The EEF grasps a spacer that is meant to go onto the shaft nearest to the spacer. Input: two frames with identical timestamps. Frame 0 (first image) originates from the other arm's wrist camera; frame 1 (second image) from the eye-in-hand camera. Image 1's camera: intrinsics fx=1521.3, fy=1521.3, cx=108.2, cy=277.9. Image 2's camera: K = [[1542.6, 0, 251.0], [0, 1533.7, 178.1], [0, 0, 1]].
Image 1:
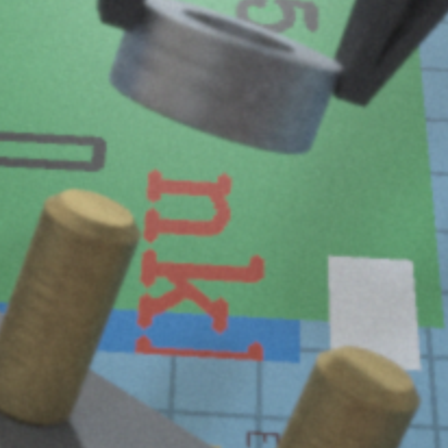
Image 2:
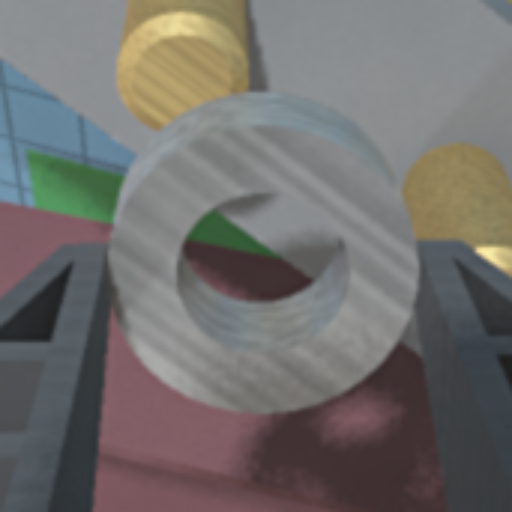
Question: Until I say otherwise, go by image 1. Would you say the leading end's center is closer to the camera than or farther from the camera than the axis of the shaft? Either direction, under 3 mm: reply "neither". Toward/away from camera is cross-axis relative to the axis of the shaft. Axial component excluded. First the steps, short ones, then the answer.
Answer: Image 1: leading end at x=208, y=114, shaft at x=97, y=207
Image 2: leading end at x=260, y=229, shaft at x=182, y=81
Let g be the gap along the axis, d the offset away from image 1's camera, and s the offset to the right in image 1
s ≈ 6.3 mm
In image 1 it looks 11.0 mm out along the axis: 0.94 g + 0.34 d - 0.01 s = 11.0
In image 2 it looks 9.2 mm out along the axis: 0.36 g - 0.92 d + 0.15 s = 9.2
Solving: g = 13.2 mm, d = -3.8 mm
Answer: Closer

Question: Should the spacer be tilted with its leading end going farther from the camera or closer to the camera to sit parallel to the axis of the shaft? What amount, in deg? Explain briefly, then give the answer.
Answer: If it were straight, the spacer would be seen about 75° from end-on
It's seen about 80° from end-on
Its back end leans 80 - 75 = 5° farther from the camera, so its leading end points closer to the camera
Answer: Farther, 5 degrees

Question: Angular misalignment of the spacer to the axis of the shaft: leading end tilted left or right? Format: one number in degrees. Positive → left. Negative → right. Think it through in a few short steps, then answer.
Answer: Leading end at x=208, y=114
10 mm back along its center line: x=248, y=5
If it were straight, that would be at x=251, y=7
The difference has a component of 3.0 px left
At about 11.75 px/mm, that's 3.0 / 11.75 = 0.3 mm
Its back end leans asin(0.3 / 10) = 2° that way, so its leading end points right
Answer: -2
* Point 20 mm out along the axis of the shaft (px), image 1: x=172, y=6
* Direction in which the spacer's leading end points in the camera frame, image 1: [-0.32, 0.90, 0.29]
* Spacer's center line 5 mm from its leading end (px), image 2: x=262, y=258
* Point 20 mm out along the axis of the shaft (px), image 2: x=174, y=203
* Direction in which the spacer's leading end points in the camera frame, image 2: [-0.02, -0.33, 0.94]
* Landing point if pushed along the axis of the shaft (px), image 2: x=255, y=148
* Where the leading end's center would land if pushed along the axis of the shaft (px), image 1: x=156, y=245

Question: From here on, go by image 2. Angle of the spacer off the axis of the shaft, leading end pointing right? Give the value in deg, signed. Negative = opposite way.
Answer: 0
